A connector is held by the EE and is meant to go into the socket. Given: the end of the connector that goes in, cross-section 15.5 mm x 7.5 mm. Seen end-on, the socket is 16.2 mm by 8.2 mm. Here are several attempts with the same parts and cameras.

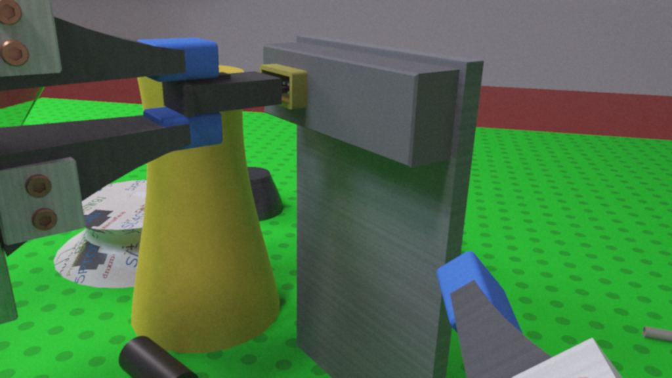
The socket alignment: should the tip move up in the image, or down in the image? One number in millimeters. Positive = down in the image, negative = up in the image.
0
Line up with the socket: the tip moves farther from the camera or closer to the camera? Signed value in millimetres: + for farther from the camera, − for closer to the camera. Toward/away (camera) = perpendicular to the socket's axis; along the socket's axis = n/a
0
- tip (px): [268, 87]
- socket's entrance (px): [275, 86]

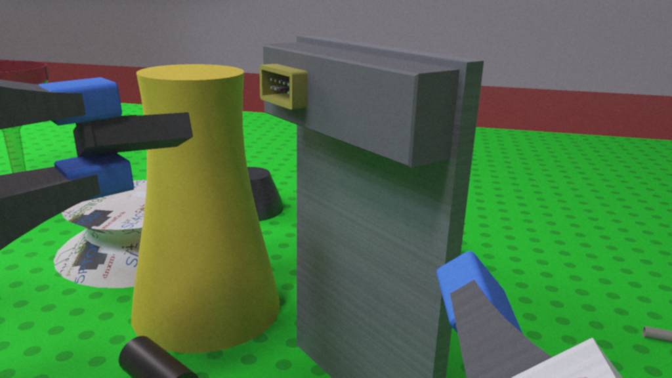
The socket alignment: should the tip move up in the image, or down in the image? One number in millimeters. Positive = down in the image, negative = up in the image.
-10
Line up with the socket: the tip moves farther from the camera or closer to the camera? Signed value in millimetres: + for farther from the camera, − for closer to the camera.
-17
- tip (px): [183, 130]
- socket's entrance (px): [275, 86]

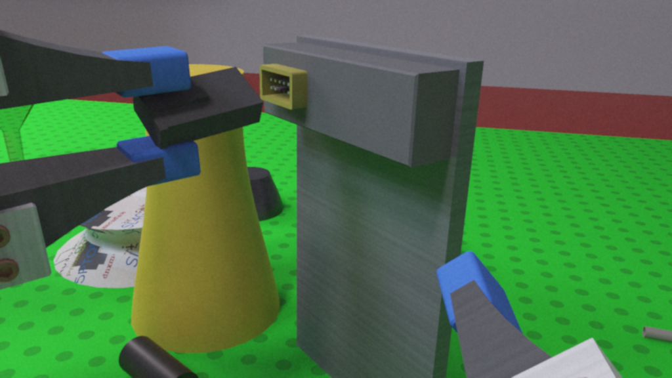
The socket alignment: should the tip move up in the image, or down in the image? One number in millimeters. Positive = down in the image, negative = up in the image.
-1
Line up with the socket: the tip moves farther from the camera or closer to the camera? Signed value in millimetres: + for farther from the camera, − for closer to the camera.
7
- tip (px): [248, 94]
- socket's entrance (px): [275, 86]

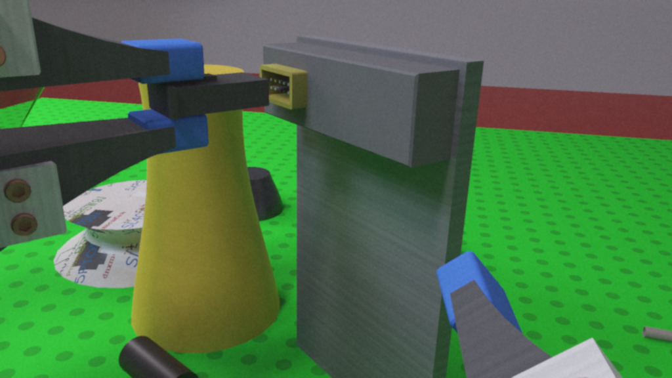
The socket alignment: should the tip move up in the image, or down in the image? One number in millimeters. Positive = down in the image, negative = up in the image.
0
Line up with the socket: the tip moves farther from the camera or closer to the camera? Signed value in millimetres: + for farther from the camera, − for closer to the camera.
0
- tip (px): [256, 88]
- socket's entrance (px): [275, 86]

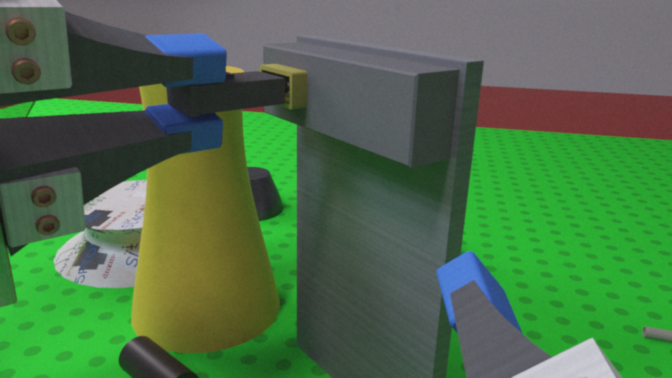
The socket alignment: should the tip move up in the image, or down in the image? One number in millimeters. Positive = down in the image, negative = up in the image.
0
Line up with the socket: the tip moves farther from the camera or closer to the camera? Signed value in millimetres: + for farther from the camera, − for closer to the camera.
0
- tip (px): [271, 86]
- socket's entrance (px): [275, 86]

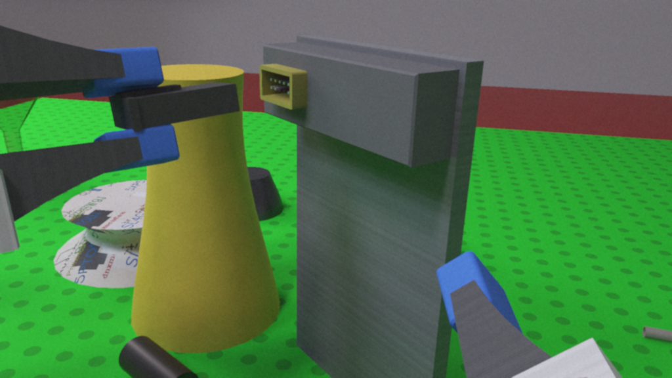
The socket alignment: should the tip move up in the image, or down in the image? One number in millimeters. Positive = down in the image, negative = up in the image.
-1
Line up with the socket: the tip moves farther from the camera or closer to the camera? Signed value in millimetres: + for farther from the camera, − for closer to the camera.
1
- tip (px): [225, 96]
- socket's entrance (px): [275, 86]

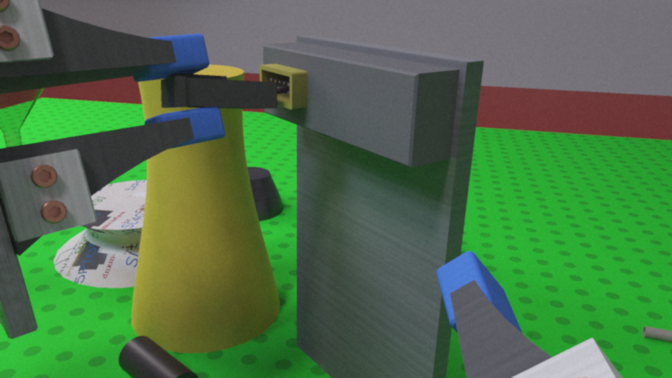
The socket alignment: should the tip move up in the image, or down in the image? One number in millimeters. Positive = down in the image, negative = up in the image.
-3
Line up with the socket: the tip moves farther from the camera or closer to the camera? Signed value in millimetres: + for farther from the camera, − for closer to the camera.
-2
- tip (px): [266, 96]
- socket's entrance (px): [275, 86]

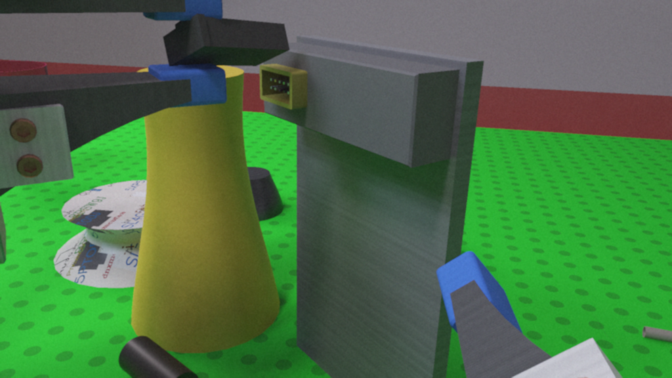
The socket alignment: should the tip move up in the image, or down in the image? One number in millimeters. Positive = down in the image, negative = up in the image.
12
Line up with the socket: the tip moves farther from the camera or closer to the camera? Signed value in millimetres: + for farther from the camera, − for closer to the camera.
2
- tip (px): [270, 45]
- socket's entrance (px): [275, 86]
